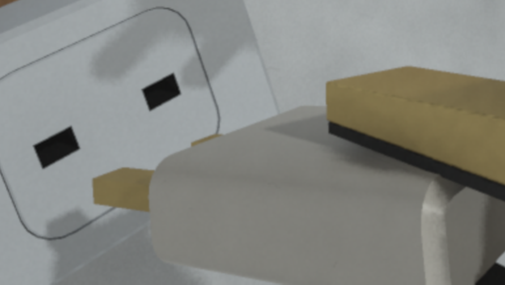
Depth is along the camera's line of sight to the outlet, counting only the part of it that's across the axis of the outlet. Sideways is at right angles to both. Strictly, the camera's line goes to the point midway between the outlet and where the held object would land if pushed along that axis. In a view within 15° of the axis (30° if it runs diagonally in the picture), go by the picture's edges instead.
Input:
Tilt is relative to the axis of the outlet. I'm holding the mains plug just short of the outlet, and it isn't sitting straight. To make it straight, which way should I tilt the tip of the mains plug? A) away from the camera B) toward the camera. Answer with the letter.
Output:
A
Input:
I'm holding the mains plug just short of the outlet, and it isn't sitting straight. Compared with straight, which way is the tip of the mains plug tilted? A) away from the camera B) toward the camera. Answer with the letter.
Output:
B
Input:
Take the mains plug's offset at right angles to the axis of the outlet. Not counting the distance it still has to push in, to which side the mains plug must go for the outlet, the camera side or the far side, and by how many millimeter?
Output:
To the camera side, 3 mm.
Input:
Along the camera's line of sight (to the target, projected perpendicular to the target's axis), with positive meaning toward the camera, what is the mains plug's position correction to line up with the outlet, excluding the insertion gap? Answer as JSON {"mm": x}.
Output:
{"mm": 3}
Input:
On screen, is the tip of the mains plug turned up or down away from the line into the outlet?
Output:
down
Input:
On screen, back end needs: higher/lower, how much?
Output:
Lower, 17°
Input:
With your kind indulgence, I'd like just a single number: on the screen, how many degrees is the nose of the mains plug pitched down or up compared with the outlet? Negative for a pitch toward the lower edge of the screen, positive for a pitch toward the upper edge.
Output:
-17°
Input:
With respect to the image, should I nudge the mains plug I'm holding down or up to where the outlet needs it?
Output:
up
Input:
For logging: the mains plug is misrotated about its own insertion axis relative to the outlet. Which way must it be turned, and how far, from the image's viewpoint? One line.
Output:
counterclockwise 19 degrees
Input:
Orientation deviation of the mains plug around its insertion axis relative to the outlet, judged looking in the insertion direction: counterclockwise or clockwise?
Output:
clockwise
